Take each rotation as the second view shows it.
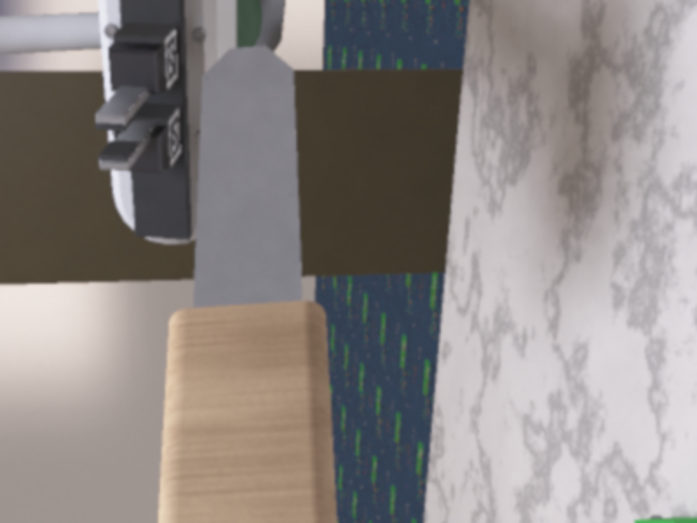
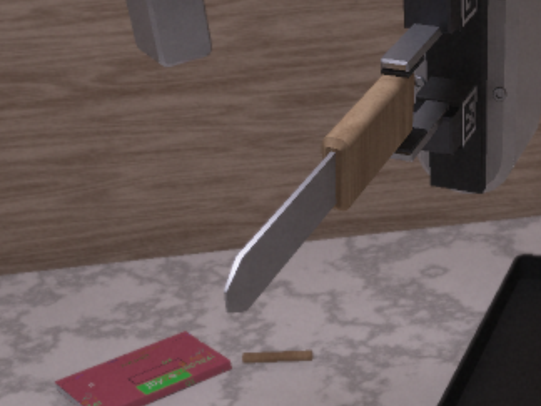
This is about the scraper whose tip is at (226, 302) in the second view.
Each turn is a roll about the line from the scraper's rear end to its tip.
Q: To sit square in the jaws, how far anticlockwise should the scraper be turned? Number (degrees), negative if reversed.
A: 5

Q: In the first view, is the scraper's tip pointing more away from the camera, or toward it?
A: away
